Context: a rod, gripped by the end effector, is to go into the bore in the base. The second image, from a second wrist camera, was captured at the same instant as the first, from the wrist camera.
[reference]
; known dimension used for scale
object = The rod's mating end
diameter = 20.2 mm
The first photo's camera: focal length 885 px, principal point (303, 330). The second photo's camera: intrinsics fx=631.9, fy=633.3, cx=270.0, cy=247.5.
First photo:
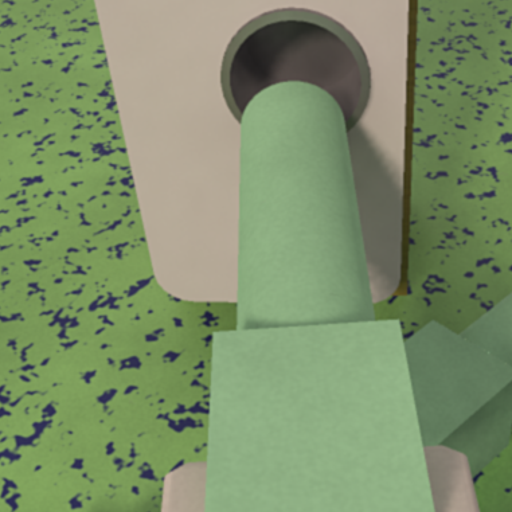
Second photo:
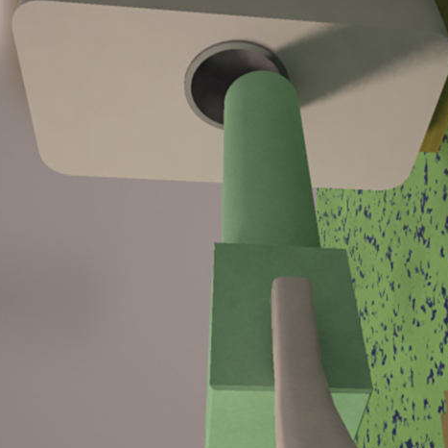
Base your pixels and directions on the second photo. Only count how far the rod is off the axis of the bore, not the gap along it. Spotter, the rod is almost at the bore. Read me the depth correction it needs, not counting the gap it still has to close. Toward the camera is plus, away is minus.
+1.1 mm

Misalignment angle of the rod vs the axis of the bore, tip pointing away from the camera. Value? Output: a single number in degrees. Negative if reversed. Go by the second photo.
7

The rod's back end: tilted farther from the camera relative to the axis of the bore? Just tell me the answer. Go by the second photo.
no
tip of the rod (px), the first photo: (292, 129)
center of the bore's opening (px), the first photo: (295, 84)
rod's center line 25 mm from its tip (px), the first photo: (297, 203)
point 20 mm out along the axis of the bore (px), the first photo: (284, 139)
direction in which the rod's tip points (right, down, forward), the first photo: [-0.04, -0.67, 0.74]
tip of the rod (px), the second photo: (261, 105)
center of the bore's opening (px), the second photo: (237, 89)
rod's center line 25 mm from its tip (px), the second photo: (265, 157)
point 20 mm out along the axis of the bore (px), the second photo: (238, 137)
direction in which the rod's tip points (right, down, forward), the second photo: [-0.04, -0.67, 0.74]
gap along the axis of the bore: 5.8 mm
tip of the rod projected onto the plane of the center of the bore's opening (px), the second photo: (260, 92)
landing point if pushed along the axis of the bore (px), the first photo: (295, 114)
